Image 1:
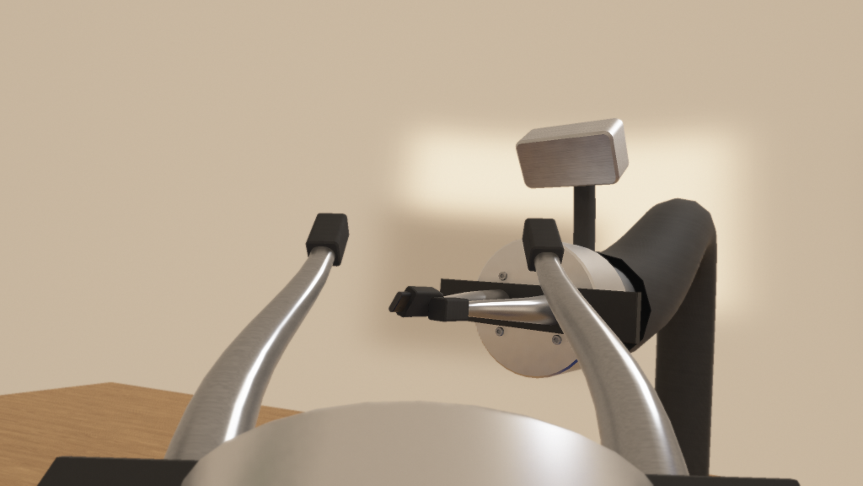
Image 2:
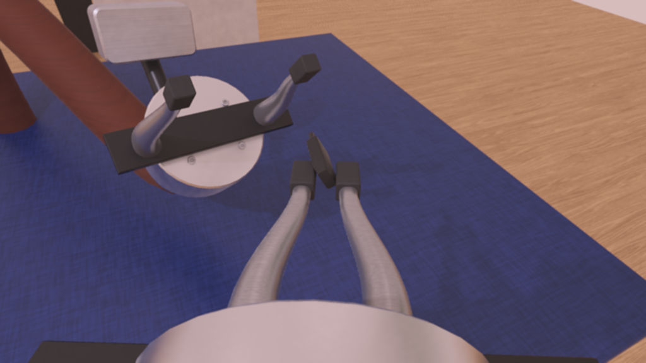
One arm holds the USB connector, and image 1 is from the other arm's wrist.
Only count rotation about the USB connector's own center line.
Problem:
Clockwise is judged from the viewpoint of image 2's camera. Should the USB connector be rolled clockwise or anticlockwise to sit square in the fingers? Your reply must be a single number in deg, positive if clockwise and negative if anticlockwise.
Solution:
29
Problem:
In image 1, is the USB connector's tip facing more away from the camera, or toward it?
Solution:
toward
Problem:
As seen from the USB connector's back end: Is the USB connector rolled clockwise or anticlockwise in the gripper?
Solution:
anticlockwise
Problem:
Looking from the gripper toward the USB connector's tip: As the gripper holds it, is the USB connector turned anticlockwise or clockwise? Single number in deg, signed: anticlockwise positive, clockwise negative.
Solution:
29
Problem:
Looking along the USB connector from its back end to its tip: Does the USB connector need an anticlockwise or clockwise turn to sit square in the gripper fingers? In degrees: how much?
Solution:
29° clockwise
